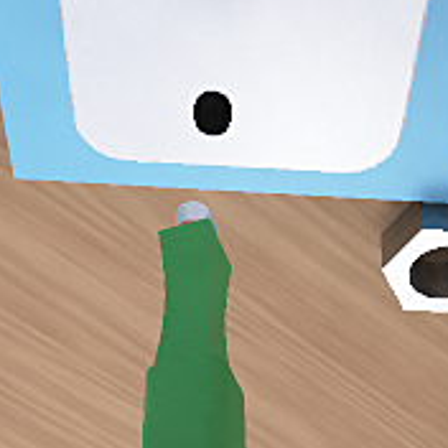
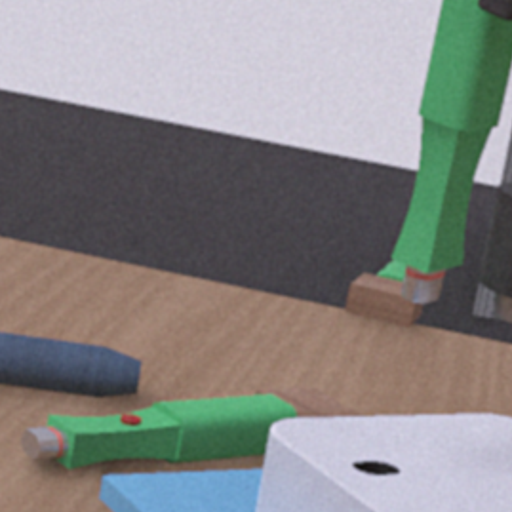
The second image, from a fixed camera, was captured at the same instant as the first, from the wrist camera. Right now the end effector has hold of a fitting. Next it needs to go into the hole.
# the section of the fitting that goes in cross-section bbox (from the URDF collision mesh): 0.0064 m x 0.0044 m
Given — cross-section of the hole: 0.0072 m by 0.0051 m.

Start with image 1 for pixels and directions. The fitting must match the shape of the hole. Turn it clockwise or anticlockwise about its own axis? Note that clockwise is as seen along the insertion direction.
clockwise
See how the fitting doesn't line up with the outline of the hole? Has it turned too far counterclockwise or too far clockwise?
counterclockwise
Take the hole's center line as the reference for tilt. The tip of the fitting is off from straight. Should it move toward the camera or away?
away
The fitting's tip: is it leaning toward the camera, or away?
toward
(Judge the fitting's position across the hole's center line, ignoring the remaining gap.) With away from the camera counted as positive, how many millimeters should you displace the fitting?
1.6 mm
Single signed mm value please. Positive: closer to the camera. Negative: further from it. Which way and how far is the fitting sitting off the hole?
1.6
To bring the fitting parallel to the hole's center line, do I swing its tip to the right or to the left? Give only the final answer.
right
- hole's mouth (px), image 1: (212, 113)
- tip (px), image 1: (195, 219)
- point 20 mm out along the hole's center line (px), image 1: (200, 197)
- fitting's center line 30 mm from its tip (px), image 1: (195, 410)
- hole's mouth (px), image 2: (376, 468)
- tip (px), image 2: (419, 296)
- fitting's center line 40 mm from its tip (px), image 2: (478, 28)
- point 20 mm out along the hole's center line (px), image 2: (401, 340)
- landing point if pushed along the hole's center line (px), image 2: (385, 467)
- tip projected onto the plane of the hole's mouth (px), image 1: (212, 103)
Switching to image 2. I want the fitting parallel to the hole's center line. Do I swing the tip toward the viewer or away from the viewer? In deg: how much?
toward, 6°
